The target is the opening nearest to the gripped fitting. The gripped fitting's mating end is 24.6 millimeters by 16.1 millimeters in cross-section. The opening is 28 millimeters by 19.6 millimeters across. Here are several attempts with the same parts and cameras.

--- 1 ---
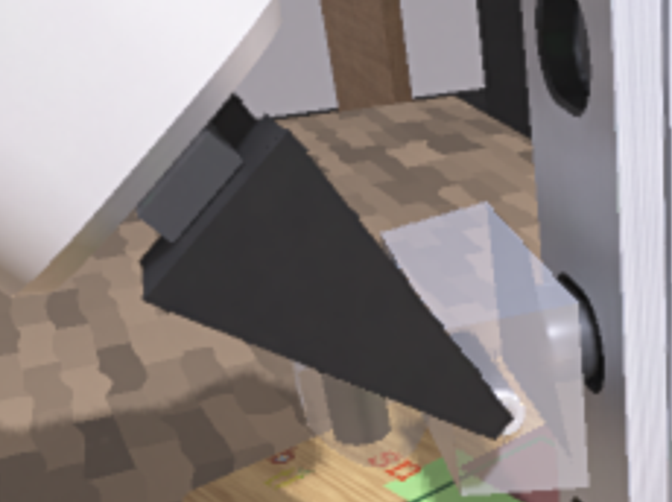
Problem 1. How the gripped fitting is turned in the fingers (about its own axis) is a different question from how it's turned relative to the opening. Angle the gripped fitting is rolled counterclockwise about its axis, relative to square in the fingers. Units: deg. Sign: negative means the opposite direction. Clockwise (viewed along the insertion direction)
-8

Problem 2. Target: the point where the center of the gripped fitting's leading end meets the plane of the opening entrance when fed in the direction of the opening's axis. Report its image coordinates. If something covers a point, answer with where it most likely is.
(579, 328)

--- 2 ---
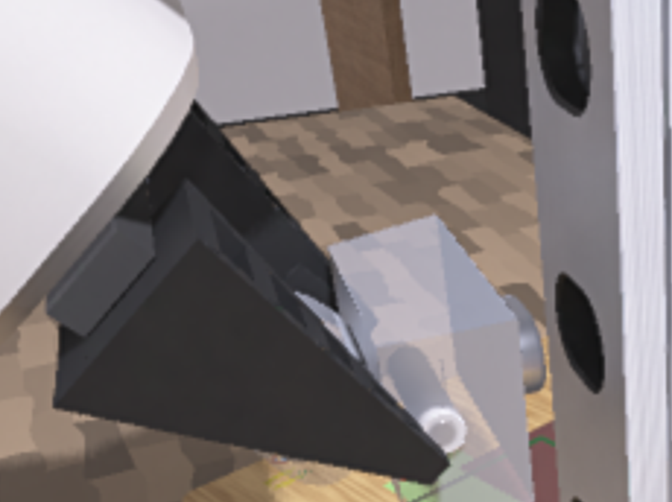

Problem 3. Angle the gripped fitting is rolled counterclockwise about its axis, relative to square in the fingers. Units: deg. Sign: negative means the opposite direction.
0

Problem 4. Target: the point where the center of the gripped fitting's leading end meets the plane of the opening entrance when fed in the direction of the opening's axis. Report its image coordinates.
(578, 332)

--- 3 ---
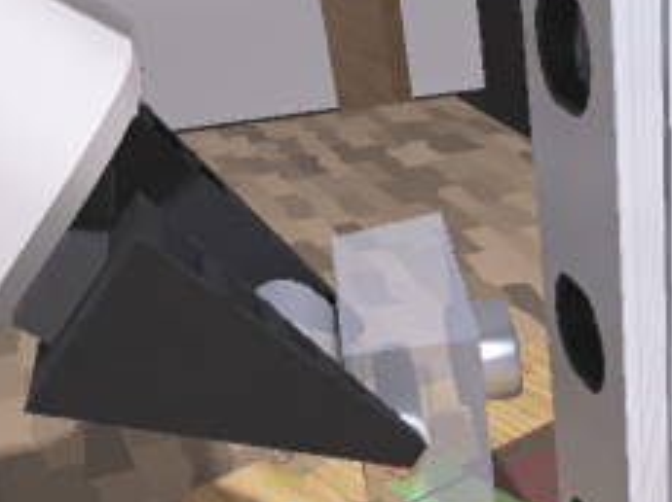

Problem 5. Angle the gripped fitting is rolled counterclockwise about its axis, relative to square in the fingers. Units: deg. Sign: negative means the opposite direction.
-7

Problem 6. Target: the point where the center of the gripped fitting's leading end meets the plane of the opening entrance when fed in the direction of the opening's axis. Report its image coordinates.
(570, 337)

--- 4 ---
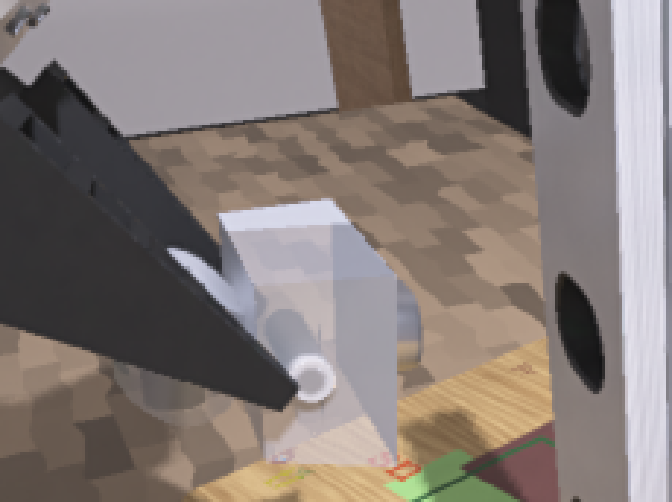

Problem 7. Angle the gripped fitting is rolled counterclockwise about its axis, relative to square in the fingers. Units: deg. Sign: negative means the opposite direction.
-4

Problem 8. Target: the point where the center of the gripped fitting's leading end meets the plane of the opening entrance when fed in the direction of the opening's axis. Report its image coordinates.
(550, 297)

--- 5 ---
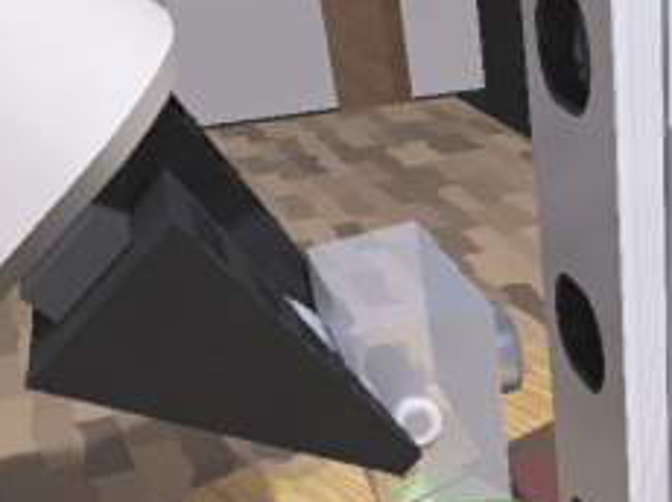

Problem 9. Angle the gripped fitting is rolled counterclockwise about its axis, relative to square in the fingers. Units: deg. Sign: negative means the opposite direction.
3

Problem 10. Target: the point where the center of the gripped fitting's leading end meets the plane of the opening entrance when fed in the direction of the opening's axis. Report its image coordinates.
(575, 330)

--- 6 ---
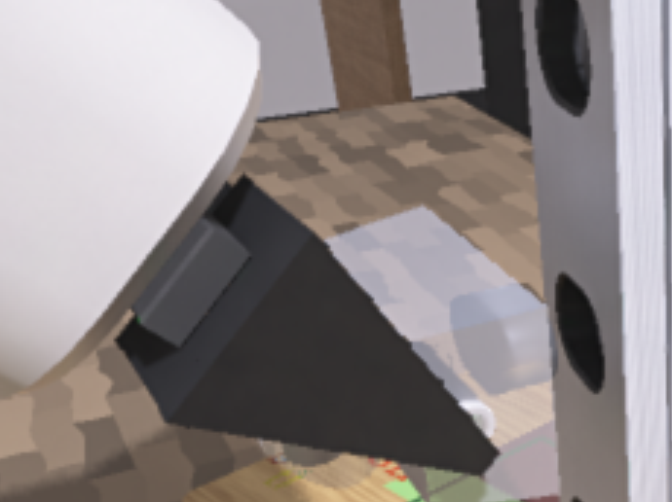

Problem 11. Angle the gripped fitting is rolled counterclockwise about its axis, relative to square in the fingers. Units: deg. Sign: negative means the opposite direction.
0

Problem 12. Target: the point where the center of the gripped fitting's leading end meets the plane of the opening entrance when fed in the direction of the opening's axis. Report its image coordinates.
(581, 322)
